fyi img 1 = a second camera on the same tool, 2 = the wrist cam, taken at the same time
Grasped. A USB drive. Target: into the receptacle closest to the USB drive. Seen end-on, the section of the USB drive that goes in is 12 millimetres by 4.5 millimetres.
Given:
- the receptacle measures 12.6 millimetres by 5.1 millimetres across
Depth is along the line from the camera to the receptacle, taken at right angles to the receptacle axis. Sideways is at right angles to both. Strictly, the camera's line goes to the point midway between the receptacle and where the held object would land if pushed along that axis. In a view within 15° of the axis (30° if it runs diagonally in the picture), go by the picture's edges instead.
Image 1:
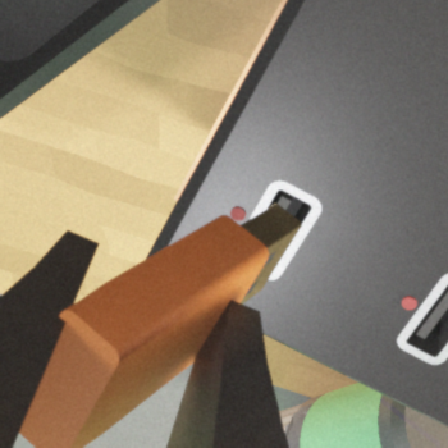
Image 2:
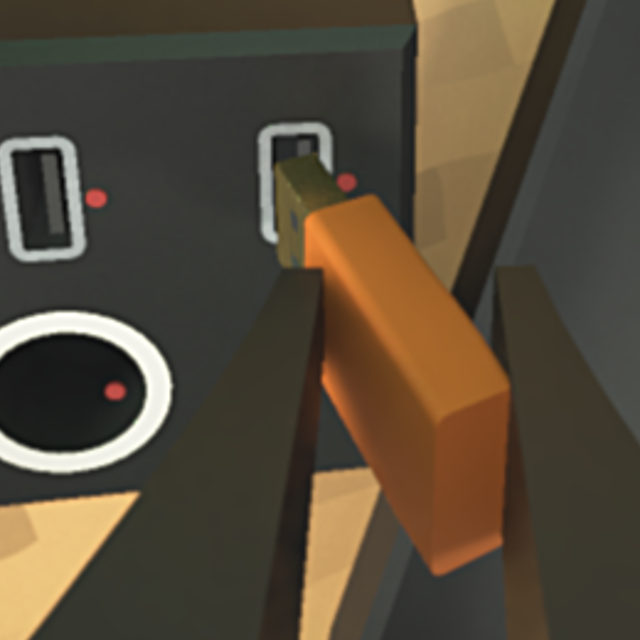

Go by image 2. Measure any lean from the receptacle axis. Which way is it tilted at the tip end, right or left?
left
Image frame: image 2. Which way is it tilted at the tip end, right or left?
left
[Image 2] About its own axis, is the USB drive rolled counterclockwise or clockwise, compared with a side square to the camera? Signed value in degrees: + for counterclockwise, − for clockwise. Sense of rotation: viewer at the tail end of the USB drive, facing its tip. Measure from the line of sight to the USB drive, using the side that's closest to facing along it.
-24
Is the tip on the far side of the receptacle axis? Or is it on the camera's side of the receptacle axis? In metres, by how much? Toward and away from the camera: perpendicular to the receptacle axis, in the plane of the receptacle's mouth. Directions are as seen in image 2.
0.0001 m to the far side
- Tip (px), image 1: (269, 246)
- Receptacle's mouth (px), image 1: (275, 231)
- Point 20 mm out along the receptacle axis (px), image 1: (239, 326)
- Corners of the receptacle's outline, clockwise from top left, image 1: (279, 187), (314, 206), (271, 273), (237, 256)
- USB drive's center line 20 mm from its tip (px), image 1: (177, 309)
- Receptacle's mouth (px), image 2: (296, 183)
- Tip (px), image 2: (296, 204)
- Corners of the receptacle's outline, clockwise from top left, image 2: (270, 134), (319, 132), (321, 230), (273, 234)
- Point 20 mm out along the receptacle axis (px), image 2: (295, 314)
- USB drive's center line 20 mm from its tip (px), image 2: (375, 328)
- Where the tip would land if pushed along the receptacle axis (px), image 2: (296, 184)
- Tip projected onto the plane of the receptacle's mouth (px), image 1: (275, 231)
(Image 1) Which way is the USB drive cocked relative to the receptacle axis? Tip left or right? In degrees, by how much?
20 deg right
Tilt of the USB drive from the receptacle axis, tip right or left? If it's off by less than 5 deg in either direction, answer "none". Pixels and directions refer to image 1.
Right
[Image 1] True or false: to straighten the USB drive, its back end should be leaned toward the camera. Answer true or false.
false
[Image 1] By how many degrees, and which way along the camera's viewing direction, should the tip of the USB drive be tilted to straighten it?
4° toward the camera
